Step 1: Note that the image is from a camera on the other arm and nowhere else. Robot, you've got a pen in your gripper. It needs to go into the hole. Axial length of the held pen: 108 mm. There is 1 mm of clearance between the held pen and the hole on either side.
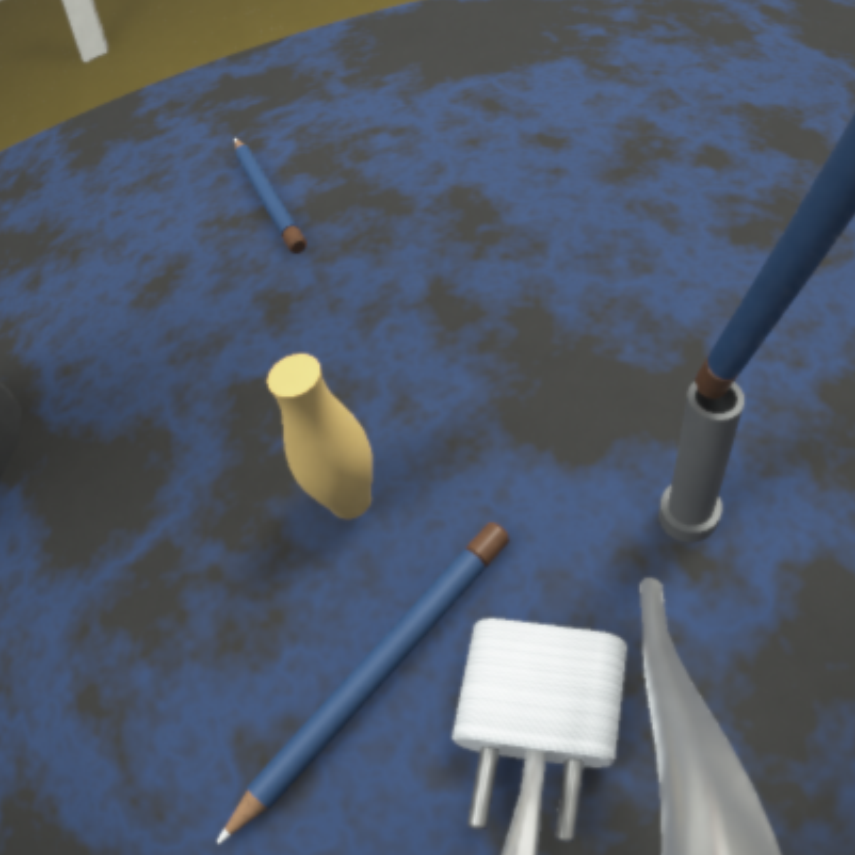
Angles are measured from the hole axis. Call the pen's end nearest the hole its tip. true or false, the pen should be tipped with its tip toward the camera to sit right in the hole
true
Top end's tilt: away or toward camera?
toward
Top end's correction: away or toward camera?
away
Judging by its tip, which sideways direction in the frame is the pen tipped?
Left
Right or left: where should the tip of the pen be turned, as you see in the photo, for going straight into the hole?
right
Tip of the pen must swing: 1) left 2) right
2
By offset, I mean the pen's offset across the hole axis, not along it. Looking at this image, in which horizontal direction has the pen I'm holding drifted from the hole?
To the left.
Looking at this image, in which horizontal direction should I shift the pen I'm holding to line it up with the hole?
To the right.
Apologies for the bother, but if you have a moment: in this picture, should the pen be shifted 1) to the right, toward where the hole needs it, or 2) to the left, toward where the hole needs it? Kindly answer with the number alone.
1
